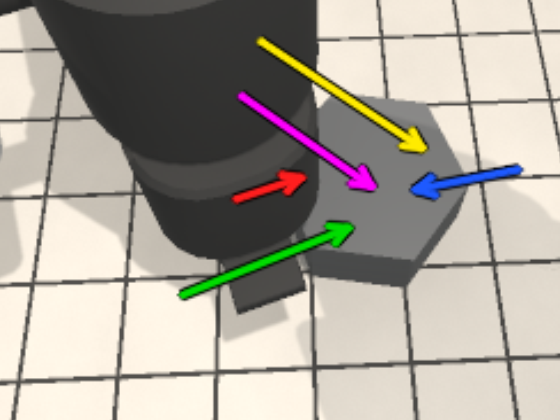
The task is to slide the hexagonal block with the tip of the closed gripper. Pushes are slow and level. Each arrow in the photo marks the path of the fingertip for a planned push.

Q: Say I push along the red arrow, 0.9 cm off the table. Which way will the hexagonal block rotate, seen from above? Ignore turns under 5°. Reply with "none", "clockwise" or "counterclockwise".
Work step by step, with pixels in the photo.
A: The push goes from (236, 199) to (301, 177).
In the photo, it goes mostly right.
The center of mass is at (369, 189). Projected to the push's height, it's at (368, 196).
The push's line passes above the center of mass.
Pushing right, above the center of mass, turns it clockwise.
Answer: clockwise
